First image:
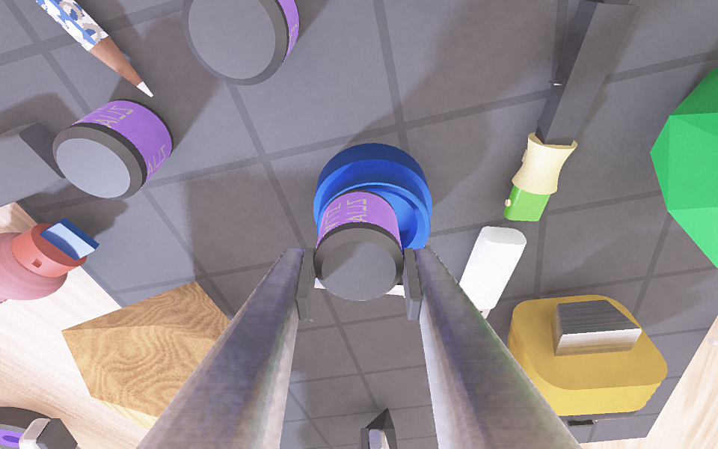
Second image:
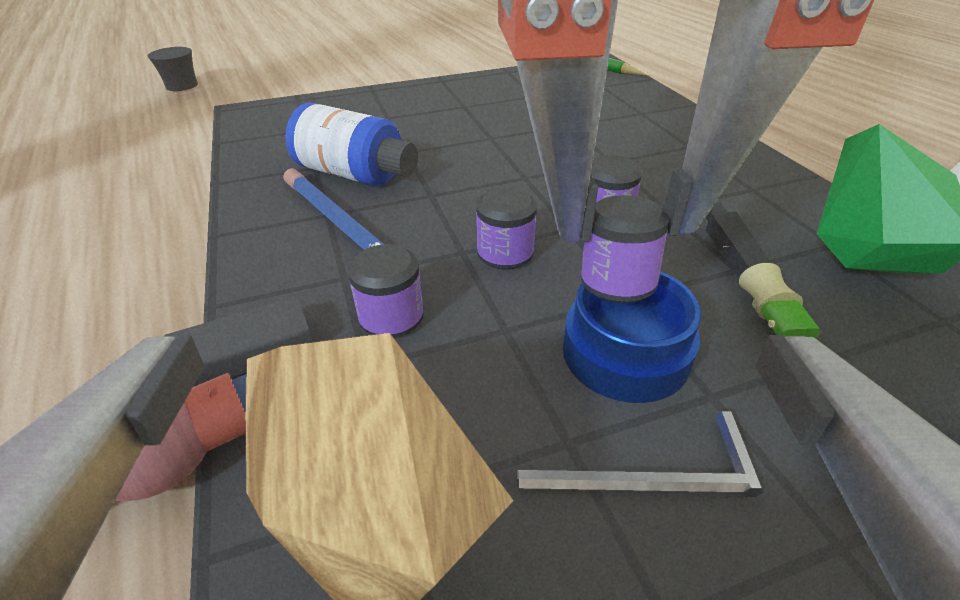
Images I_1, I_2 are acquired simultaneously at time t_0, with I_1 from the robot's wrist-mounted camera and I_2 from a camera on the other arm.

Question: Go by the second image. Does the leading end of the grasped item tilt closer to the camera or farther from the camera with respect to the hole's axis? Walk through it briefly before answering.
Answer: Leading end at (617, 286)
20 mm back along its center line: (626, 222)
If it were straight, that would be at (630, 227)
The difference has a component of 4.9 px farther from the camera
At about 2.08 px/mm, that's 4.9 / 2.08 = 2.4 mm
Its rear end leans asin(2.4 / 20) = 7° that way, so its leading end points closer to the camera
Answer: closer
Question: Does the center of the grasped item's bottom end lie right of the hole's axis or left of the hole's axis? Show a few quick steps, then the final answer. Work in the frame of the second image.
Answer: Leading end at (617, 286), hole at (637, 301)
Gap along the axis ≈ 1.3 mm
Pushed straight in, it lands at (617, 290)
Its miss has a component of 22.6 px left
Scale that way ≈ 3.65 px/mm
Offset = 22.6 / 3.65 = 6.2 mm
Answer: left
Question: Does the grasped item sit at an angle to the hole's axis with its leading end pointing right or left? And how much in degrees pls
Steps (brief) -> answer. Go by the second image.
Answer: Leading end at (617, 286)
20 mm back along its center line: (626, 222)
If it were straight, that would be at (630, 227)
The difference has a component of 4.9 px left
At about 3.92 px/mm, that's 4.9 / 3.92 = 1.3 mm
Its rear end leans asin(1.3 / 20) = 4° that way, so its leading end points right
Answer: right, 4°
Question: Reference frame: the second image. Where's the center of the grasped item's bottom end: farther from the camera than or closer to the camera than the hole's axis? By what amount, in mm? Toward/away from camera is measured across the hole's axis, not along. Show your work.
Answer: The second image: leading end at (617, 286), hole at (637, 301)
The first image: leading end at (359, 220), hole at (373, 232)
Let g be the gap along the axis, d the offset away from the second image's camera, and s the offset to the right in the second image
s ≈ -6.2 mm
In the second image it looks 2.9 mm out along the axis: 0.77 g + 0.64 d + 0.02 s = 2.9
In the first image it looks -3.7 mm out along the axis: 0.63 g - 0.68 d + 0.37 s = -3.7
Solving: g = 1.2 mm, d = 3.2 mm
Answer: farther, 3.2 mm
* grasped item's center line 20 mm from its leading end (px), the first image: (358, 261)
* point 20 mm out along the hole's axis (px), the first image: (376, 281)
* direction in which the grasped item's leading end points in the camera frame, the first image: [0.01, -0.50, 0.87]
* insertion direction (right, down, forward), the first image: [0.00, -0.61, 0.79]
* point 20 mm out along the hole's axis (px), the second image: (652, 243)
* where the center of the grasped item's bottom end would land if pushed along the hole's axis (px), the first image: (359, 217)
